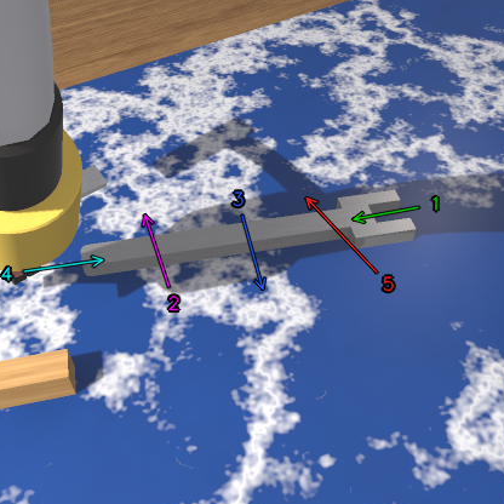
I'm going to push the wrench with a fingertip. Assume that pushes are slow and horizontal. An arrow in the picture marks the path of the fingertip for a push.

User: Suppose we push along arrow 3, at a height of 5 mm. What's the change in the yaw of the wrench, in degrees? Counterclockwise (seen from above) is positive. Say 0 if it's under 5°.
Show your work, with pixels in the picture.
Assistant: The push goes from (242, 215) to (262, 288).
In the picture, it goes mostly down.
The center of mass is at (263, 235).
The push's line passes left of the center of mass.
Pushing down, left of the center of mass, turns it counterclockwise.
Answer: 30
